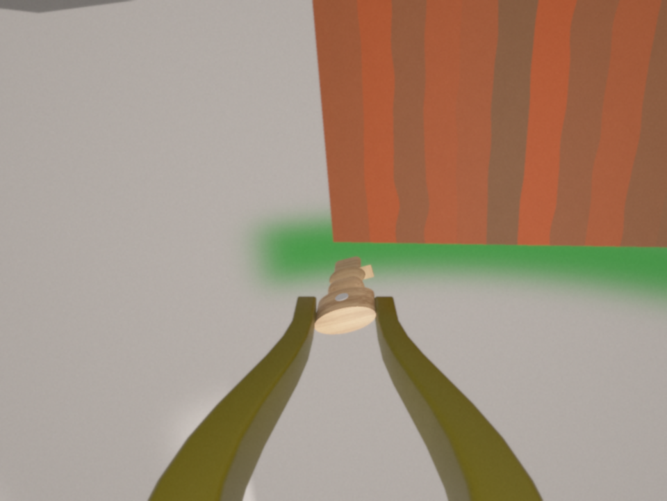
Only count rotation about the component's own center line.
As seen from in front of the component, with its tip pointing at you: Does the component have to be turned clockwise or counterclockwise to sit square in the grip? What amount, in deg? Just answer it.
16° counterclockwise
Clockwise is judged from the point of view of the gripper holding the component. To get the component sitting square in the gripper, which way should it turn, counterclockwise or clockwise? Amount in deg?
16° clockwise
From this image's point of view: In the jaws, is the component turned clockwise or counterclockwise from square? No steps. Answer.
counterclockwise
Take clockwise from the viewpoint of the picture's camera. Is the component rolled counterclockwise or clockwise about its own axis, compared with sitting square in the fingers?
counterclockwise
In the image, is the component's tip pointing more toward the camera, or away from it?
away
